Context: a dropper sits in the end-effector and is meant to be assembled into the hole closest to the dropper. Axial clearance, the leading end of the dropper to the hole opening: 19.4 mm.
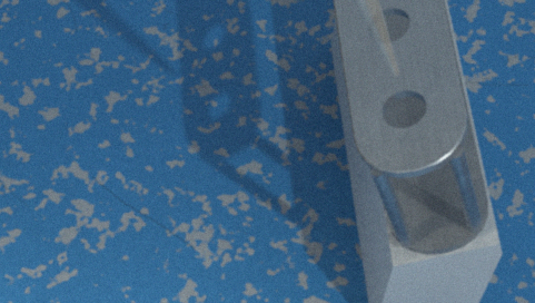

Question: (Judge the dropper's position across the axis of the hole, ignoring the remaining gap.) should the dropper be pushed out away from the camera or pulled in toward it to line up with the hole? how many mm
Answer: pushed out away from the camera, 1.0 mm
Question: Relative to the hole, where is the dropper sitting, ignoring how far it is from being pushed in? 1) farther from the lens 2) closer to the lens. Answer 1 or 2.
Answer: 2
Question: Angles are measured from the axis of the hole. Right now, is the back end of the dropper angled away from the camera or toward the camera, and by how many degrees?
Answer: Away from the camera, 16 degrees
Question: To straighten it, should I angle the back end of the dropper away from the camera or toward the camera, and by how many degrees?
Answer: Toward the camera, 16 degrees
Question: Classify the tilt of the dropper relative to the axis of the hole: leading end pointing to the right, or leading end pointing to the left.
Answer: right
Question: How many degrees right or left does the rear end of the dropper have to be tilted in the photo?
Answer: 3° right.
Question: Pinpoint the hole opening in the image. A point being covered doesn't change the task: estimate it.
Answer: (404, 109)
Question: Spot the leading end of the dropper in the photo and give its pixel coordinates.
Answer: (395, 73)
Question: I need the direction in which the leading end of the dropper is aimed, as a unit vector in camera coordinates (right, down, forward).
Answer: [0.43, 0.63, 0.64]
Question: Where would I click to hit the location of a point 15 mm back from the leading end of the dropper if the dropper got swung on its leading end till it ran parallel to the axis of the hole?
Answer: (385, 41)
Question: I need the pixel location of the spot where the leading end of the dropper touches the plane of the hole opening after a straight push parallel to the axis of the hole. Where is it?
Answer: (407, 110)
